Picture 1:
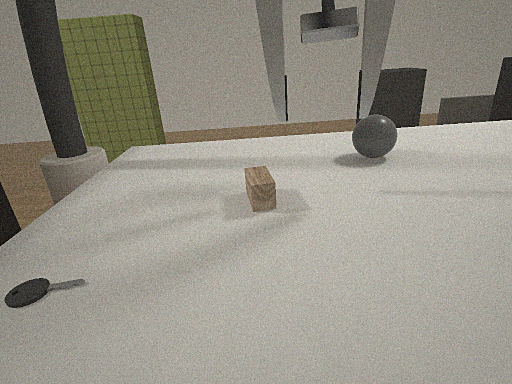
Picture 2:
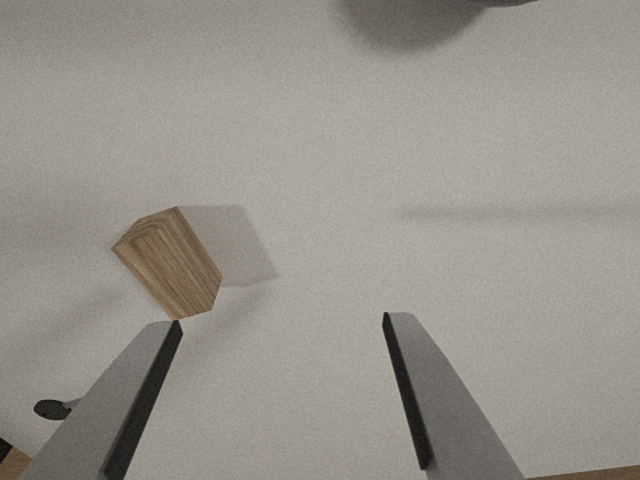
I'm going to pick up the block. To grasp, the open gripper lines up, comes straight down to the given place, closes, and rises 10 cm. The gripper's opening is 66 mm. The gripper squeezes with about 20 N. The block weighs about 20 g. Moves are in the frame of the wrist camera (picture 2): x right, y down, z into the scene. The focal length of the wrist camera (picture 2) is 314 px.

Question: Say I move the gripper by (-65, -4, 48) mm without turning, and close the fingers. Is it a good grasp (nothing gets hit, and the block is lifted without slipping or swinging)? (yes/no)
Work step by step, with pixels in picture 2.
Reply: Open fingertips: (91, 290) and (229, 285)
Their height above the table: 31 mm
Way in: clear.
Between the pads: nothing. They close 3 mm short of it.
Answer: no

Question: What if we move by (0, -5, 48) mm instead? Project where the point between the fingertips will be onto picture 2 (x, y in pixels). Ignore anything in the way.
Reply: (294, 286)

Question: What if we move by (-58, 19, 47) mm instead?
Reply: (172, 336)
